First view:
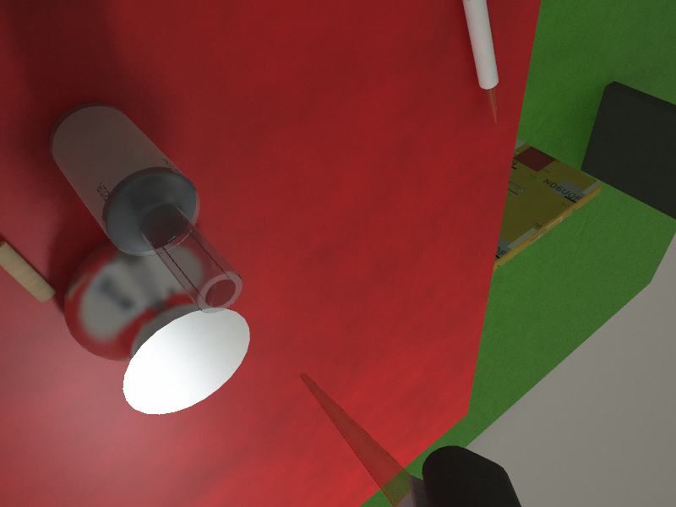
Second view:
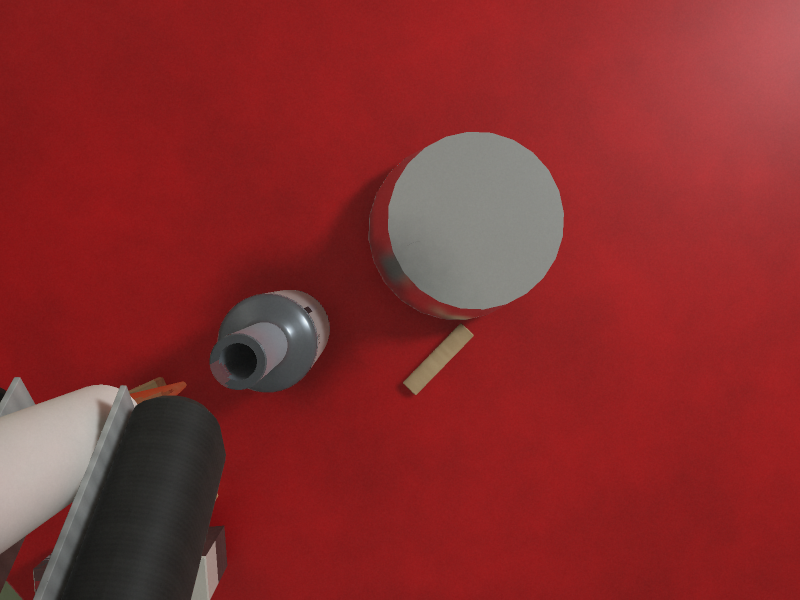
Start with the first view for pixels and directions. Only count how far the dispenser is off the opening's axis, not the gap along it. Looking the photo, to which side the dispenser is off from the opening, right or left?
Right
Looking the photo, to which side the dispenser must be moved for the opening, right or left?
Left
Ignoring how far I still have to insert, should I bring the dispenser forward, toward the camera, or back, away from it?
I should bring it back.
